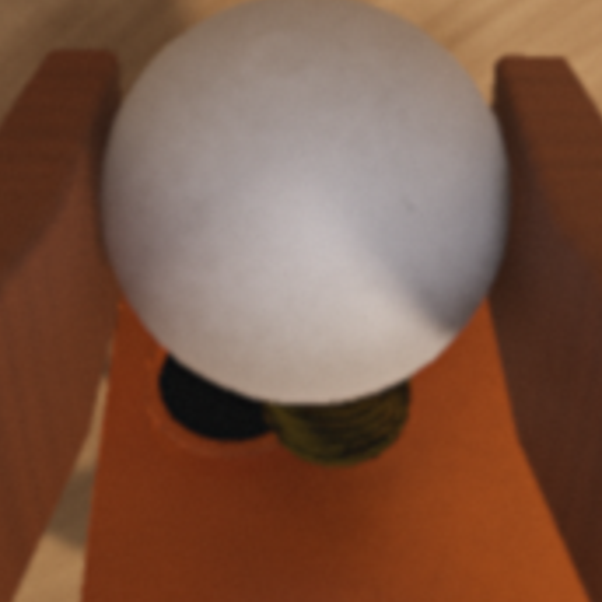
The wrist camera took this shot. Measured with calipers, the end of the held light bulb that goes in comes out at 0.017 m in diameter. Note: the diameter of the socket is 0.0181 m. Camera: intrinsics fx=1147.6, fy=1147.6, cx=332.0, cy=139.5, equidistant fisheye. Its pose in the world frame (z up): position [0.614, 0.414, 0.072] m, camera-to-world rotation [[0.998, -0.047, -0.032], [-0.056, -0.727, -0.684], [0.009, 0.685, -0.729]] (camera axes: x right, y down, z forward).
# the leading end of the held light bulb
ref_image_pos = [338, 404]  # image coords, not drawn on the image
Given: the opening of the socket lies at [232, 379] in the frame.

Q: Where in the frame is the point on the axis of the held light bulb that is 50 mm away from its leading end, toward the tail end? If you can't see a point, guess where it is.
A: [290, 104]
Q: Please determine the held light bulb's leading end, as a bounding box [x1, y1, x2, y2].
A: [272, 347, 405, 465]
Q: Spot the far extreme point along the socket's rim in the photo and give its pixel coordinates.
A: [233, 320]
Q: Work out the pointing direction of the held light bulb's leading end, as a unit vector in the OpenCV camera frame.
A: [0.08, 0.66, 0.75]
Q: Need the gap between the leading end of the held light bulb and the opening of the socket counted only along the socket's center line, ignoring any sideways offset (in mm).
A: 5.0 mm
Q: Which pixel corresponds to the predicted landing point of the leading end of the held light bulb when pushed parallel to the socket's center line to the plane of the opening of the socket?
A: [337, 428]
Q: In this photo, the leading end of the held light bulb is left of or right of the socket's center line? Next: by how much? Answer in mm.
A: Right, 12.4 mm
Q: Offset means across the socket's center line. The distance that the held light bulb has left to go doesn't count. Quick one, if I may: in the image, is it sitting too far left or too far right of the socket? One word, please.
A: right
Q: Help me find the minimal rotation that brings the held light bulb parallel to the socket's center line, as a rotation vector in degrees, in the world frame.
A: [-5, 0, -6]
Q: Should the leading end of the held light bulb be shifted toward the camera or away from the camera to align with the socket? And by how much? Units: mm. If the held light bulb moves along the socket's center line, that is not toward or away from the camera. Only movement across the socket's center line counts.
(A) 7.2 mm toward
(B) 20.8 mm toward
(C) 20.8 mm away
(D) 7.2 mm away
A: D
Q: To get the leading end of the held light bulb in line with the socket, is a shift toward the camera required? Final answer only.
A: No
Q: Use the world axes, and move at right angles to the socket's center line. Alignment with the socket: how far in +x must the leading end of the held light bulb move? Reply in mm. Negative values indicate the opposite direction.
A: -12.6
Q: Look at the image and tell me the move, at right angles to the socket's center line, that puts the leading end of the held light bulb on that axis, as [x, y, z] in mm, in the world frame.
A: [-12.6, 1.0, -6.8]
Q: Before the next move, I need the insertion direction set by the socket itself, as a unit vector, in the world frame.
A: [-0.08, -1.00, 0.00]
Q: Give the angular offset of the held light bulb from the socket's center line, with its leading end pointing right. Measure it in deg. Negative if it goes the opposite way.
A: 6.2
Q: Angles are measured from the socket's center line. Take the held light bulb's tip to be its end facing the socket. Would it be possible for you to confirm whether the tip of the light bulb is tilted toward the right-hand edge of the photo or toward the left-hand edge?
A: It is tilted toward the right-hand edge.
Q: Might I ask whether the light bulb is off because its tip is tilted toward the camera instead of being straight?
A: No
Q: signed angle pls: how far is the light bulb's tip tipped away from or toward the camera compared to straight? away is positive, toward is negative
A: +5.1°
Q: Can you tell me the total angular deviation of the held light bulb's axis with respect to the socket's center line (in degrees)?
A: 8.0 deg
